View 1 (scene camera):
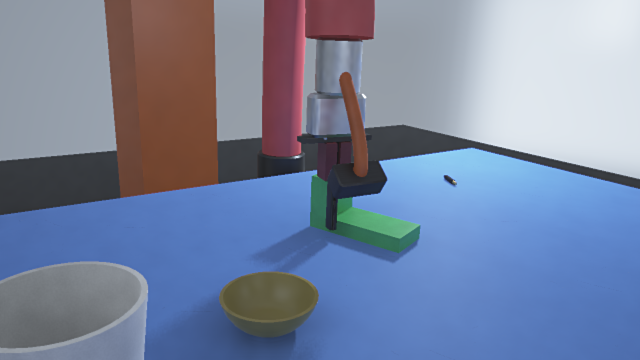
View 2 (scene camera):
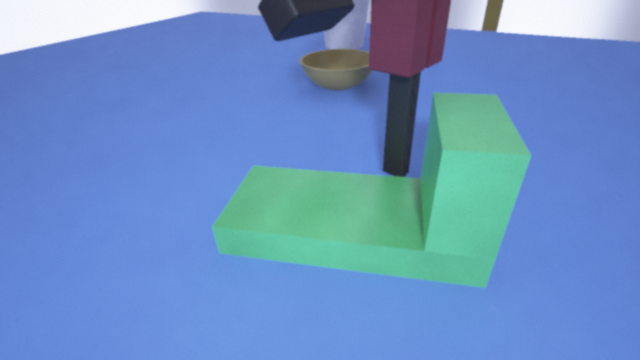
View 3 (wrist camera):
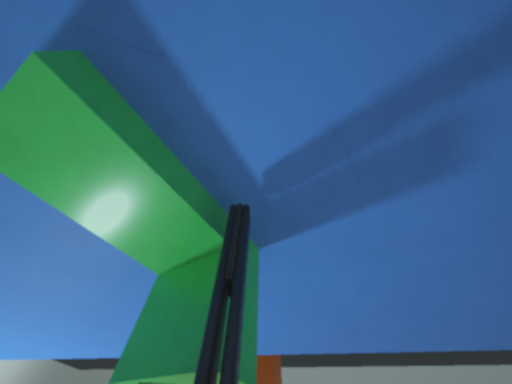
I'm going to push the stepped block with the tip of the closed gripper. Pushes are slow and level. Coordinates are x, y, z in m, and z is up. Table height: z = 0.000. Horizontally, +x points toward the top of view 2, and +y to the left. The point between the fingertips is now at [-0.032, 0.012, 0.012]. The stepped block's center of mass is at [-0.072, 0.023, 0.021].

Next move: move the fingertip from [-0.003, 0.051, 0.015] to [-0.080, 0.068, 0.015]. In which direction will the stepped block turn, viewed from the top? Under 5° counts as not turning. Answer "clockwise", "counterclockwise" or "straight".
counterclockwise
